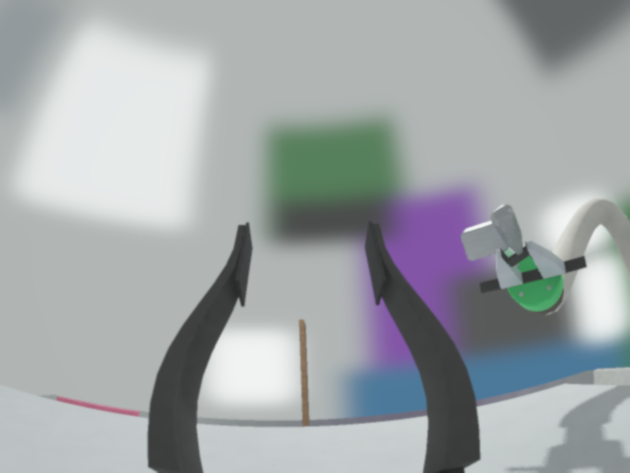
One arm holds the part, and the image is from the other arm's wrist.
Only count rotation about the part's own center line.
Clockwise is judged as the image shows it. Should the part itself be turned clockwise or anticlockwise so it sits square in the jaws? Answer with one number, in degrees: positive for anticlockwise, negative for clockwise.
-20
